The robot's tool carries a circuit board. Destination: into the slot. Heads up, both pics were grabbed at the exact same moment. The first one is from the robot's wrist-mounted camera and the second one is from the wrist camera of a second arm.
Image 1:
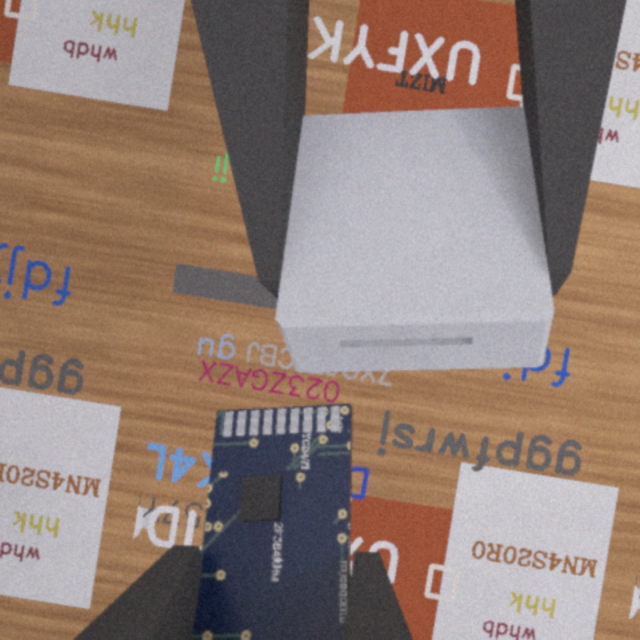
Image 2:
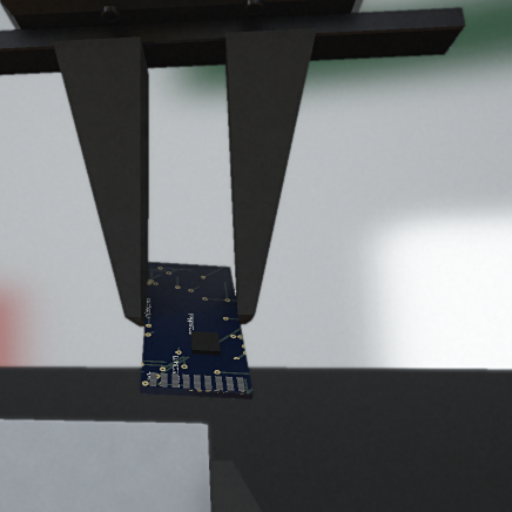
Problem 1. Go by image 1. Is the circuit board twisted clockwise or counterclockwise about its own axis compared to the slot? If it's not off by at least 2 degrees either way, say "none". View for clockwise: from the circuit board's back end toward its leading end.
Counterclockwise
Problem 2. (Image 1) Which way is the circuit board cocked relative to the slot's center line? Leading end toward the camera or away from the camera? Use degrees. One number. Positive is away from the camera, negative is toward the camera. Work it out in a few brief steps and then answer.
If it were straight, the circuit board would be seen about 66° from end-on
It's seen about 74° from end-on
Its back end leans 74 - 66 = 8° away from the camera, so its leading end points toward the camera
Final answer: -8
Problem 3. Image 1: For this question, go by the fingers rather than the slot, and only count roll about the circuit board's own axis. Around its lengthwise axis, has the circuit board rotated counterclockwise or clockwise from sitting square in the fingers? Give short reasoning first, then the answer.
Across its leading end, its midline runs from (218, 411) to (351, 404)
Square in the fingers, that would run from (215, 408) to (352, 407)
So it's rolled about 8° counterclockwise
Final answer: Counterclockwise
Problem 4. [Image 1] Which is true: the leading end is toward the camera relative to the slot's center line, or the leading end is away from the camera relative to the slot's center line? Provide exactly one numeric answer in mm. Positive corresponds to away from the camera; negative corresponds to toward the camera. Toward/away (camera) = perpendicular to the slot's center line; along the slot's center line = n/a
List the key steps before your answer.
Image 1: leading end at (284, 408), slot at (405, 342)
Image 2: leading end at (196, 393), slot at (87, 442)
Let g be the gap along the axis, d the offset away from image 1's camera, and s the offset to the right in image 1
s ≈ -17.8 mm
In image 1 it looks 9.7 mm out along the axis: 0.86 g + 0.5 d + 0.05 s = 9.7
In image 2 it looks 10.0 mm out along the axis: 0.82 g - 0.55 d - 0.17 s = 10.0
Solving: g = 10.5 mm, d = 3.0 mm
Final answer: 3.0
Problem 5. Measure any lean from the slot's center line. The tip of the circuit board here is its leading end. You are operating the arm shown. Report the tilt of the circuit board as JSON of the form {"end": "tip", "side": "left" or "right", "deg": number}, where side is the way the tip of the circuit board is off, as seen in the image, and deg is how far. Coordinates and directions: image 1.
{"end": "tip", "side": "left", "deg": 2}
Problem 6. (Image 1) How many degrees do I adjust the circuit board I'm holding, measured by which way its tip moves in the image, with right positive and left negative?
2°
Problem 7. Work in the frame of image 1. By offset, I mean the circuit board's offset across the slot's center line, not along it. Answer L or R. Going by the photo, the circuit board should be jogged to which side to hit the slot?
R
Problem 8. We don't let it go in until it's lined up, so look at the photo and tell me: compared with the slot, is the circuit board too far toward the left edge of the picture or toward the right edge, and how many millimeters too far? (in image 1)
Toward the left edge, 17.8 mm
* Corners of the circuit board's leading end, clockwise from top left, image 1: (216, 409), (350, 402), (352, 406), (220, 412)
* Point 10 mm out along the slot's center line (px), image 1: (405, 401)
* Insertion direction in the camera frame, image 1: [0.01, -0.80, 0.60]
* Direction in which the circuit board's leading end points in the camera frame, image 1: [-0.02, -0.88, 0.47]
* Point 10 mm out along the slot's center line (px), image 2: (95, 392)
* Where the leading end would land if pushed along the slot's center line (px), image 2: (197, 445)
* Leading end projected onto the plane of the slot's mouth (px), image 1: (291, 346)
